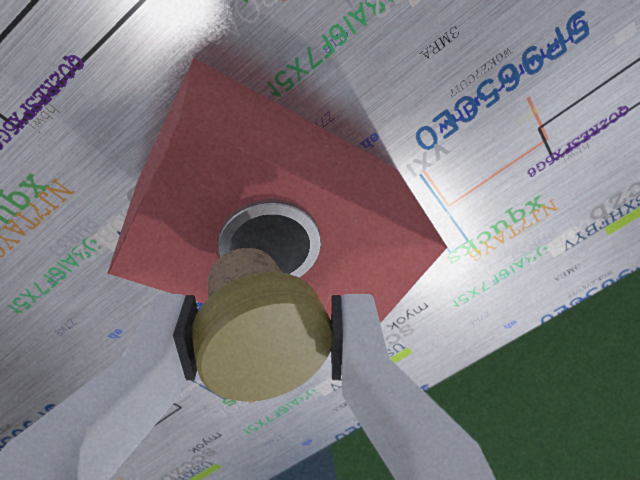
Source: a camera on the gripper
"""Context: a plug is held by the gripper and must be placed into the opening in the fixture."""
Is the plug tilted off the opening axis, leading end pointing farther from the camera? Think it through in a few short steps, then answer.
If it were straight, the plug would be seen about 40° from end-on
It's seen about 39° from end-on
Its tail end leans 40 - 39 = 1° closer to the camera, so its leading end points farther from the camera
So: yes

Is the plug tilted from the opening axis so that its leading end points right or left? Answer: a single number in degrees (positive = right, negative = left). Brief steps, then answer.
Leading end at [242, 276]
30 mm back along its center line: [266, 346]
If it were straight, that would be at [246, 352]
The difference has a component of 20.9 px right
At about 3.97 px/mm, that's 20.9 / 3.97 = 5.3 mm
Its tail end leans asin(5.3 / 30) = 10° that way, so its leading end points left
So: -10

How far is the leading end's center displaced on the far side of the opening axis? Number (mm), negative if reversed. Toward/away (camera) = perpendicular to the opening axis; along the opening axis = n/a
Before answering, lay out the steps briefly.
Leading end at [242, 276], opening at [270, 248]
Gap along the axis ≈ 10.1 mm
Pushed straight in, it lands at [242, 256]
Its miss has a component of 6.3 px farther from the camera
Scale that way ≈ 2.46 px/mm
Offset = 6.3 / 2.46 = 2.6 mm
So: 2.6
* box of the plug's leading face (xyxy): [207, 248, 276, 303]
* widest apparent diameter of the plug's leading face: 70 px
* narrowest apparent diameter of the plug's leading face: 54 px
